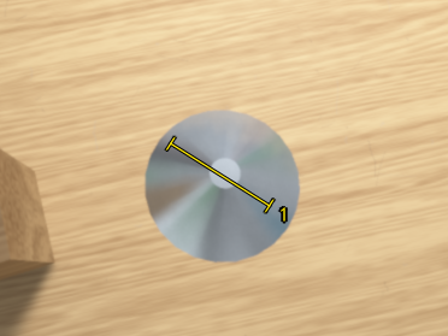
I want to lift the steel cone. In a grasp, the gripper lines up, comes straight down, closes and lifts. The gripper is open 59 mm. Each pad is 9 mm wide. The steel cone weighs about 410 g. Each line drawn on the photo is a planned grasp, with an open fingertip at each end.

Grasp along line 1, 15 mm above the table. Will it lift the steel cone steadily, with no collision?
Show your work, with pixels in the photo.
Open fingertips: [170, 143] and [269, 205]
Way in: clear.
The fingers overlap it by 8 mm from their tips.
They meet a corner or a slope.
That's too steep for friction to hold.
Answer: No.
